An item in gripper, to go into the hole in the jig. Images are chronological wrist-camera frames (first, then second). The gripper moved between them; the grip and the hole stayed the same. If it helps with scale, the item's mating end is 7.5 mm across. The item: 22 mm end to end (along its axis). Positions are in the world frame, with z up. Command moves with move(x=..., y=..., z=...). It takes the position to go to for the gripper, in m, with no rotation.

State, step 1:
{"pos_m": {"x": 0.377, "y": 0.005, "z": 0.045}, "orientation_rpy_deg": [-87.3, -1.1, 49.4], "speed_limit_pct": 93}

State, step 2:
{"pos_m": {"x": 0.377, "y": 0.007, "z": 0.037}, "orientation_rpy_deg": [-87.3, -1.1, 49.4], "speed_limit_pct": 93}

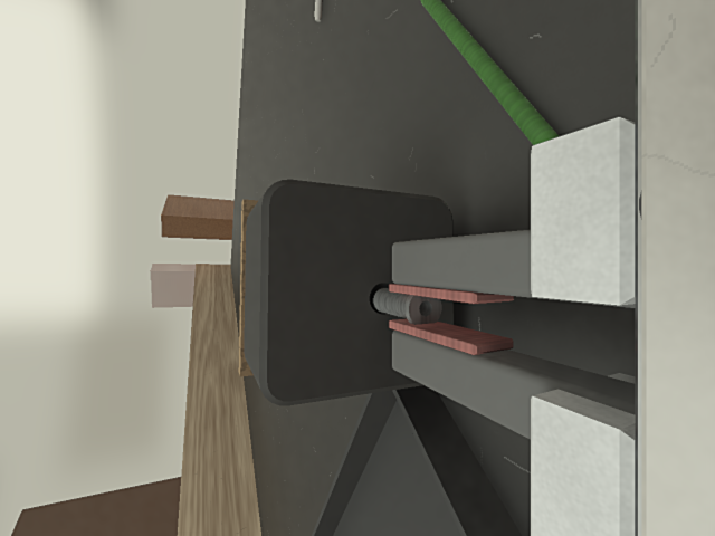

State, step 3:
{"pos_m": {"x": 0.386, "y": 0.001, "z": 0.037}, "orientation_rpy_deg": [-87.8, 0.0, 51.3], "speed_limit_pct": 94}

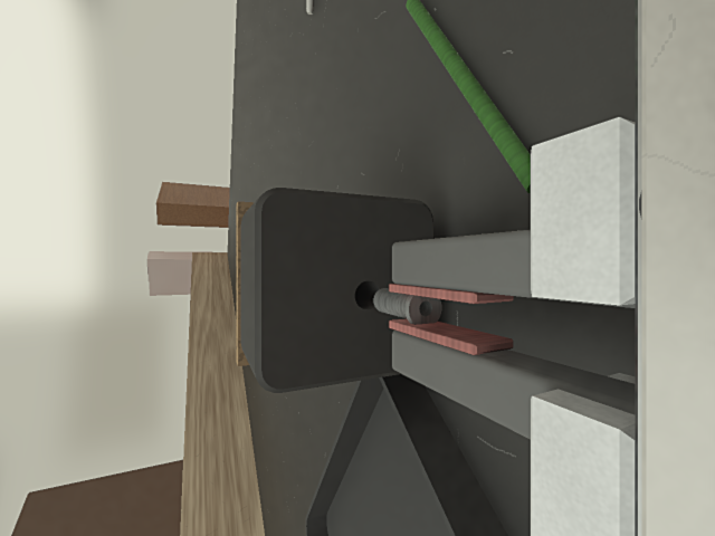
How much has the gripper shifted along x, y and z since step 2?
{"x": 0.009, "y": -0.006, "z": 0.000}
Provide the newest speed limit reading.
94%
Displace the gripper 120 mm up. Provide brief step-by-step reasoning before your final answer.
Now at {"x": 0.386, "y": 0.001, "z": 0.037}
Move by {"x": 0.000, "y": 0.000, "z": 0.120}
x: 0.386 + 0.000 = 0.386
y: 0.001 + 0.000 = 0.001
z: 0.037 + 0.120 = 0.157
=> move(x=0.386, y=0.001, z=0.157)
